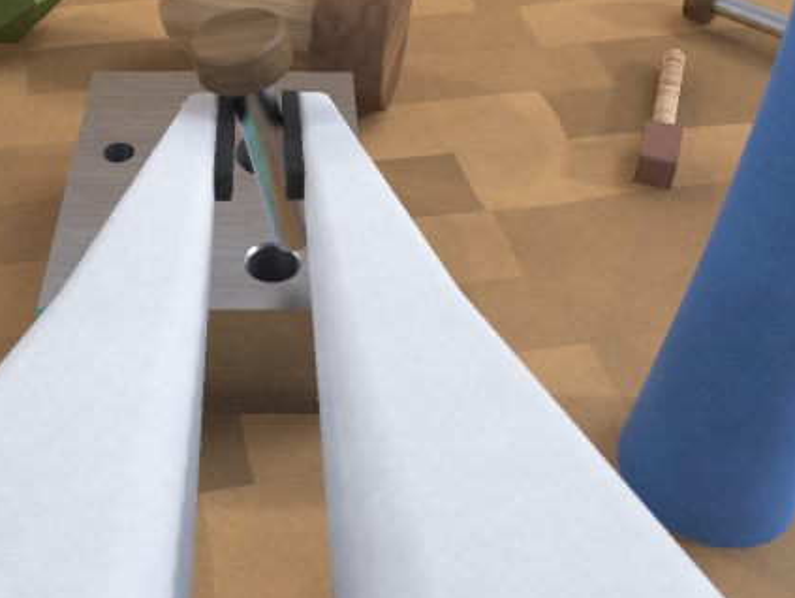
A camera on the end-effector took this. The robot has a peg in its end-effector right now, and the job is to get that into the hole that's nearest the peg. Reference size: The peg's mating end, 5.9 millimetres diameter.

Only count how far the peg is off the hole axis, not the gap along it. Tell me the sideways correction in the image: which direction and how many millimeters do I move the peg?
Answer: Left, 3 mm
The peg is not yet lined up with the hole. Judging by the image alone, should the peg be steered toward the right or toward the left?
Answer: Toward the left
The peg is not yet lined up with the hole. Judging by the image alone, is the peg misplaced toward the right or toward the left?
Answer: Toward the right
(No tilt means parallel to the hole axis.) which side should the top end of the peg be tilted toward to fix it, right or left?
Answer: right
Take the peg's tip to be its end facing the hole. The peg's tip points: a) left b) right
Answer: b
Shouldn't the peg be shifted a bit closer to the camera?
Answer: No
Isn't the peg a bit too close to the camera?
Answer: Yes
